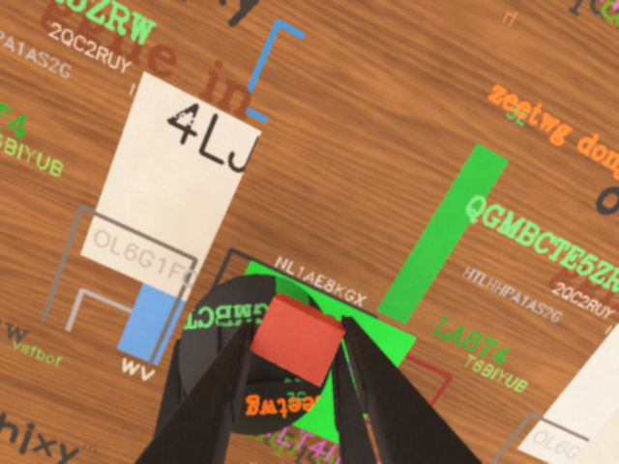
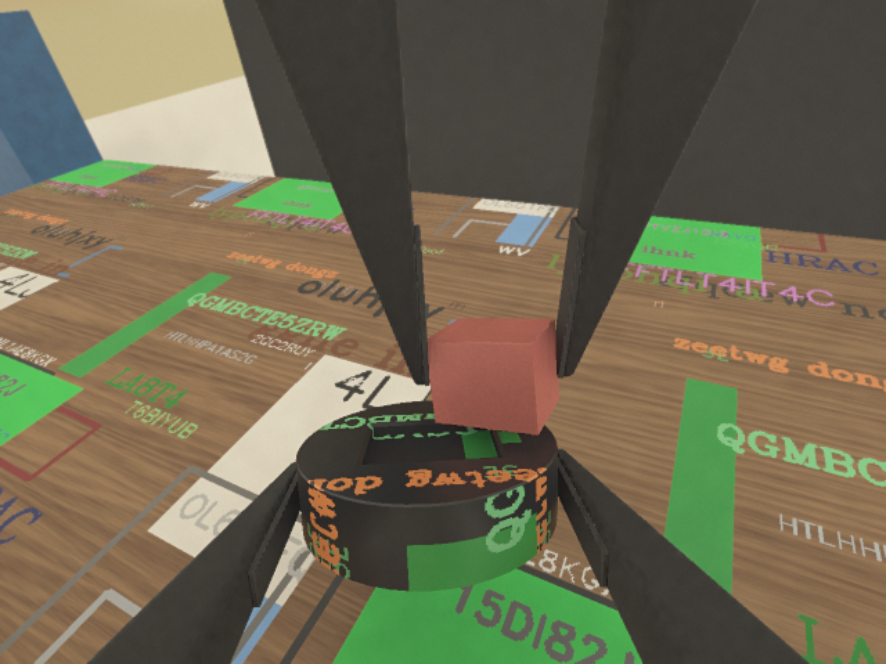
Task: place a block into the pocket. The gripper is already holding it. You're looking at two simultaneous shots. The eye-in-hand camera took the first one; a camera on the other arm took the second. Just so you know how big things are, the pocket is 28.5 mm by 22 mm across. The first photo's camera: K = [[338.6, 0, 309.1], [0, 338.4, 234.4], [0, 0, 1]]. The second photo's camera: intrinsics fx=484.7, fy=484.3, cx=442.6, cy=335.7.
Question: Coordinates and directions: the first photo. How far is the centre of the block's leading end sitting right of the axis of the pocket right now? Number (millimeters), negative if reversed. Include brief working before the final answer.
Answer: Leading end at [301, 329], pocket at [258, 349]
Gap along the axis ≈ 3.3 mm
Pushed straight in, it lands at [301, 329]
Its miss has a component of 42.5 px right
Scale that way ≈ 2.71 px/mm
Offset = 42.5 / 2.71 = 15.7 mm
So: 15.7

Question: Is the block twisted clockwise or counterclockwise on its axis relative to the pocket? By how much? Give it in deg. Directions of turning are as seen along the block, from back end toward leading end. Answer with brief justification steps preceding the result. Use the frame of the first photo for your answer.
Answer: Across its leading end, its midline runs from [271, 314] to [331, 344]
Matched to the pocket, that would run from [268, 331] to [334, 327]
So it's rolled about 29° clockwise
So: clockwise, 29°

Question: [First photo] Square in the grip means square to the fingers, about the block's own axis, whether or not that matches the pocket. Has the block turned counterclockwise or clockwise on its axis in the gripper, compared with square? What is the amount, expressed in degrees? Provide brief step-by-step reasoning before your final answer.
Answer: Across its leading end, its midline runs from [271, 314] to [331, 344]
Square in the fingers, that would run from [268, 331] to [334, 328]
So it's rolled about 29° clockwise
So: clockwise, 29°

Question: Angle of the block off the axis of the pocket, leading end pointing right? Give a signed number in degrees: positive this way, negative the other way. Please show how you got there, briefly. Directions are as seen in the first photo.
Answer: Leading end at [301, 329]
20 mm back along its center line: [296, 340]
If it were straight, that would be at [302, 333]
The difference has a component of 5.3 px left
At about 3.28 px/mm, that's 5.3 / 3.28 = 1.6 mm
Its back end leans asin(1.6 / 20) = 5° that way, so its leading end points right
So: 5

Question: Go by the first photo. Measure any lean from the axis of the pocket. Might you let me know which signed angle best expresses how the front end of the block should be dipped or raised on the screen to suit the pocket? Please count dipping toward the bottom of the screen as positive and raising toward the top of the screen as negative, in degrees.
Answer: +7°

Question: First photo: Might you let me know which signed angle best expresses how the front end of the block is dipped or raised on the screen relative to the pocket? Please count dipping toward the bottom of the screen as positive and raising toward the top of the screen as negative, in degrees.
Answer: -7°

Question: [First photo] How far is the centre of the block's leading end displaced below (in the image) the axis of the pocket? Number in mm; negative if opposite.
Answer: -7.1
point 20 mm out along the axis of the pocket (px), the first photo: [251, 356]
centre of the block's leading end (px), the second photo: [498, 411]
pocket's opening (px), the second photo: [431, 438]
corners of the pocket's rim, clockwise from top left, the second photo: [372, 423], [488, 418], [502, 455], [360, 463]
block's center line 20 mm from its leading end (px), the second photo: [490, 330]
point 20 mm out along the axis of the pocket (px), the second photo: [427, 350]
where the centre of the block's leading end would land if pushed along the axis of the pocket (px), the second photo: [498, 424]
